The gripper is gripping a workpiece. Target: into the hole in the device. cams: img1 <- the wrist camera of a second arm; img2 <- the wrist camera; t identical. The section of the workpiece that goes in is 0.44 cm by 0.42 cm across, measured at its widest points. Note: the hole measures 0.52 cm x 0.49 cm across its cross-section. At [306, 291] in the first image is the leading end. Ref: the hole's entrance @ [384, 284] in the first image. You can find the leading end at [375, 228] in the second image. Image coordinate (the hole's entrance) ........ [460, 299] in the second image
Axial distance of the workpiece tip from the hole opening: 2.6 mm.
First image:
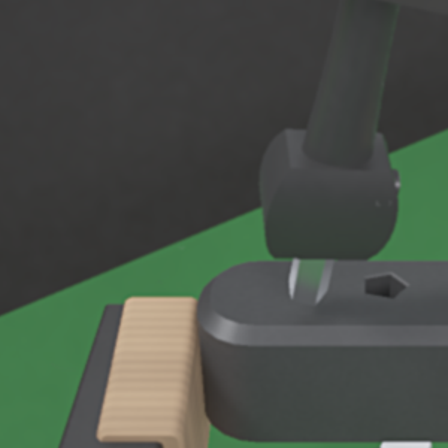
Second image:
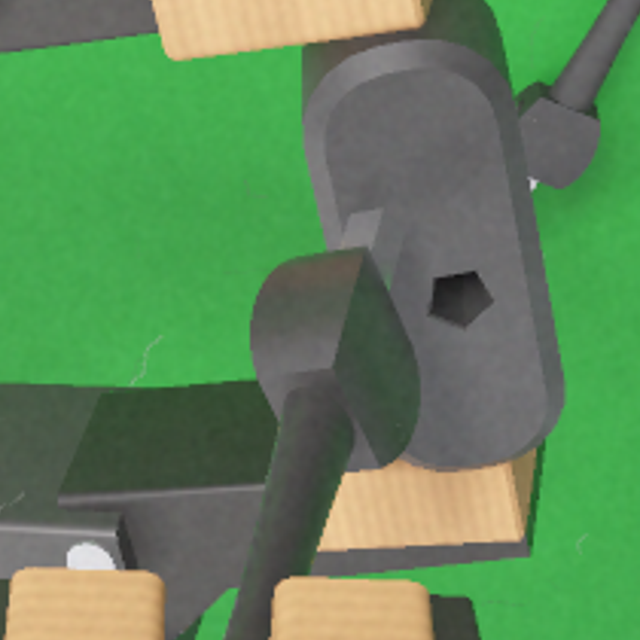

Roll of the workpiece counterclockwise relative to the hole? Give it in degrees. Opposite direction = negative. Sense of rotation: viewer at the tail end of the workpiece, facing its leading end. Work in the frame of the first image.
8
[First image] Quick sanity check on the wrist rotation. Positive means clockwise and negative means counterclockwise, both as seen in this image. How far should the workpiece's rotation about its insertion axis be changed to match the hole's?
8°
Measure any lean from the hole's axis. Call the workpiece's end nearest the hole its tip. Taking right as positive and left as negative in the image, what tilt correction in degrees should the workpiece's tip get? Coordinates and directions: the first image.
9°
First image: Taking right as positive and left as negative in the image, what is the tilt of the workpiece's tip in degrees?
-9°
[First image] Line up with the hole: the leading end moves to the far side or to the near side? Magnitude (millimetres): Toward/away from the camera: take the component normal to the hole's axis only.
5.3 mm to the far side
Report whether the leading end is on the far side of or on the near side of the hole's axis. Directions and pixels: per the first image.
near side
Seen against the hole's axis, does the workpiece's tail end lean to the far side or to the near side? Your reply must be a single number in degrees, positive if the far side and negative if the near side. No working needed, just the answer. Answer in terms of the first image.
-14
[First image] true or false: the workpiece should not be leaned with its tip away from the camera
true
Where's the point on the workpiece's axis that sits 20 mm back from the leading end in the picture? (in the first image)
[334, 162]
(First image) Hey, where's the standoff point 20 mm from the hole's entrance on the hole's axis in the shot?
[388, 133]
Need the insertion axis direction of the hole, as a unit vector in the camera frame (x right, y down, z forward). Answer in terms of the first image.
[0.00, 0.87, 0.50]
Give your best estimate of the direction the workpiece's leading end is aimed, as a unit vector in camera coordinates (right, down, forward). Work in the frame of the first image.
[-0.16, 0.71, 0.69]
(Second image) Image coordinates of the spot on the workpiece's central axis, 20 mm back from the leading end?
[323, 408]
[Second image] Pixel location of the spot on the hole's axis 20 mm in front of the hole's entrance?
[478, 439]
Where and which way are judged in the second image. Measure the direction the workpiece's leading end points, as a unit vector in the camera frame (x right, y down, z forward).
[0.27, -0.66, 0.70]
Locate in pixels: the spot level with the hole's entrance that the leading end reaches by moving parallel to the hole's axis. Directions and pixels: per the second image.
[374, 212]
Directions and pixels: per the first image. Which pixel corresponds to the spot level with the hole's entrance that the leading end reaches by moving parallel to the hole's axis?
[306, 310]
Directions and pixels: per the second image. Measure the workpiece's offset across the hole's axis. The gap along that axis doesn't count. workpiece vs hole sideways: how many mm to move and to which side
6.0 mm, right
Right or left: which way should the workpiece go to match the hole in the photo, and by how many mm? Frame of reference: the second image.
Right, 6.0 mm
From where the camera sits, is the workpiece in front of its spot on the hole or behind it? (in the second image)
in front
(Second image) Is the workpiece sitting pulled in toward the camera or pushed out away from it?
Pulled in toward the camera, 8.6 mm.
